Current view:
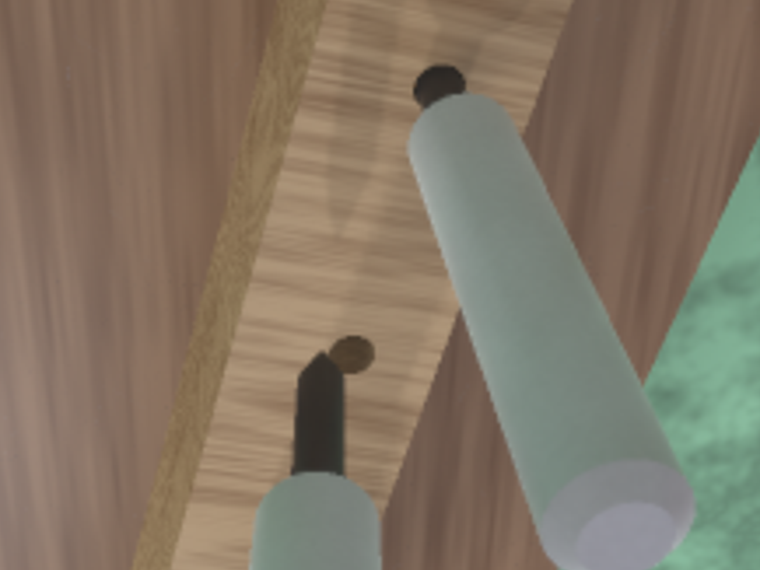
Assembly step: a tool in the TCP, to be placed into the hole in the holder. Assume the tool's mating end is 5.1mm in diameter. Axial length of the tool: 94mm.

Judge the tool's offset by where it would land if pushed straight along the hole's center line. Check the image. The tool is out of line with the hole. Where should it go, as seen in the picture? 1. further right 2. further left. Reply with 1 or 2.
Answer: 1
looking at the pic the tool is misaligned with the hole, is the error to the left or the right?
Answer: to the left
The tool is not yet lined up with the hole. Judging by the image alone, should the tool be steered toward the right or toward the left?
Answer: Toward the right
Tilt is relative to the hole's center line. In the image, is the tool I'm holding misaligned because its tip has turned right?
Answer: Yes
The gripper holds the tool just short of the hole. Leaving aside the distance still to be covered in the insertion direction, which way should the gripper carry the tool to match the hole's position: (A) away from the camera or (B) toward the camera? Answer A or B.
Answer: A
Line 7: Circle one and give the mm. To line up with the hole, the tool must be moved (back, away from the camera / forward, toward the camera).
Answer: Back, away from the camera, 8.5 mm
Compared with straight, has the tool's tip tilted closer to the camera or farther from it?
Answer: Farther from the camera.
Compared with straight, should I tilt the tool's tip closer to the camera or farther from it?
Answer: Closer to the camera.
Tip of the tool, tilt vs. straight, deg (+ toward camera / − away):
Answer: -13°
